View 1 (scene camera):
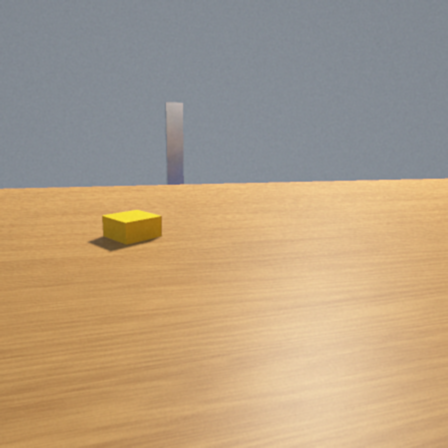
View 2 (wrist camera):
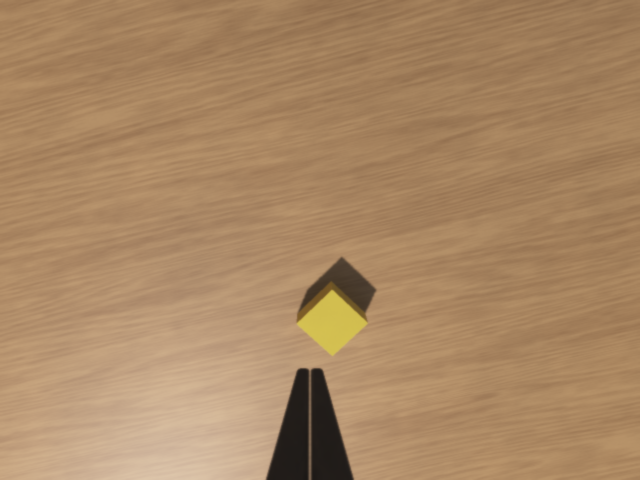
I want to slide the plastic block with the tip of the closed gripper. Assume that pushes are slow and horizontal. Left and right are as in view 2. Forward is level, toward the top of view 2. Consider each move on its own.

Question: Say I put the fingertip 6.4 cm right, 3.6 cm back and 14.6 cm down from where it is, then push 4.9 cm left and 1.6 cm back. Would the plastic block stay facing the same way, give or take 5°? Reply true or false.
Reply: false

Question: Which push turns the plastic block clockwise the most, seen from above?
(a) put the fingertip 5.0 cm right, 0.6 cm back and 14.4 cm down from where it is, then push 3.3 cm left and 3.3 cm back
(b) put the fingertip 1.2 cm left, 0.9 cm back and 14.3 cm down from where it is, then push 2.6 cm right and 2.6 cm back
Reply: (b)

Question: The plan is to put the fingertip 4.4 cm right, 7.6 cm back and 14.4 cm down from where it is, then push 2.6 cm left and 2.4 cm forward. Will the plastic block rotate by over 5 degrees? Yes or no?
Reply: No

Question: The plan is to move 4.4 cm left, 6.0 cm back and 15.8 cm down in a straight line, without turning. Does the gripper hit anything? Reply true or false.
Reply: true

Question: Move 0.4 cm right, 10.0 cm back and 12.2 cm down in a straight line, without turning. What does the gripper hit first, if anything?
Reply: Nothing
